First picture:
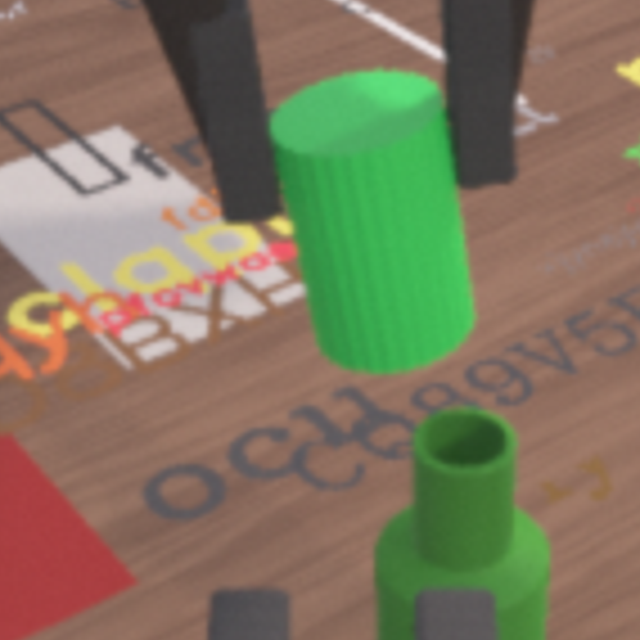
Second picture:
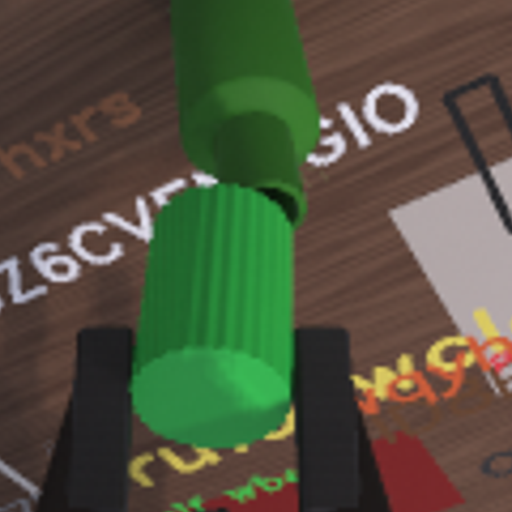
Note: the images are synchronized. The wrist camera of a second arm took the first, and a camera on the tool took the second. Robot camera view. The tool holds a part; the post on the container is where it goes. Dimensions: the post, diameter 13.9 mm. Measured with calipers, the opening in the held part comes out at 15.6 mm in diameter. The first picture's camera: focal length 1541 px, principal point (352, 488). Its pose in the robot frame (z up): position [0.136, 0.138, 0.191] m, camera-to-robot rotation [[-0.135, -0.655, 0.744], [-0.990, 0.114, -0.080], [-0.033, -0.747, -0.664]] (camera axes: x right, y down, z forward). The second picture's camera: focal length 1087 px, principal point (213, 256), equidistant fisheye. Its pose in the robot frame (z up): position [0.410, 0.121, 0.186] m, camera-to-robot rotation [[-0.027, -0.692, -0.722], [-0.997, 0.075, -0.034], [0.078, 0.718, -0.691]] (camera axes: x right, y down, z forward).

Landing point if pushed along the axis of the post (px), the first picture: (396, 405)
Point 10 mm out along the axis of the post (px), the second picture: (271, 258)
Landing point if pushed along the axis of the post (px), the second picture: (215, 177)
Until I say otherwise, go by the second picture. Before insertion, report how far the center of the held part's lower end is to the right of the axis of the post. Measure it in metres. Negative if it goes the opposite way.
-0.007
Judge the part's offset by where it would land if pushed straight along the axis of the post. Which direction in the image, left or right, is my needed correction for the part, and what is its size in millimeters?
Right, 7 mm
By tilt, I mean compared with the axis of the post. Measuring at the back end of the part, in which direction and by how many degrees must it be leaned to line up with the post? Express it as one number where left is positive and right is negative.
-7°
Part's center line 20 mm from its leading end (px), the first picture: (370, 191)
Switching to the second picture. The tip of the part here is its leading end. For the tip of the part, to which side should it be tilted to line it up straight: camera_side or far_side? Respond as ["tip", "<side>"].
["tip", "camera_side"]
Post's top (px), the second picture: (264, 213)
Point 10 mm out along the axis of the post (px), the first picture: (465, 378)
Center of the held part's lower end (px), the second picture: (222, 237)
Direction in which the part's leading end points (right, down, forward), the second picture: [0.05, -0.69, 0.72]
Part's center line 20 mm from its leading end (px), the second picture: (215, 339)
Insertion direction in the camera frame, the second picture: [-0.08, -0.72, 0.69]
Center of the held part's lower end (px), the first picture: (394, 326)
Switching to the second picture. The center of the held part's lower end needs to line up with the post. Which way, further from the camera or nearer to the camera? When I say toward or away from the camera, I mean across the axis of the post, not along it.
Further
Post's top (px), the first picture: (464, 439)
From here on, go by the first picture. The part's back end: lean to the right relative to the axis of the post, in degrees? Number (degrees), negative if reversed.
-8
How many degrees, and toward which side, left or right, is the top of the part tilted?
8 degrees, left
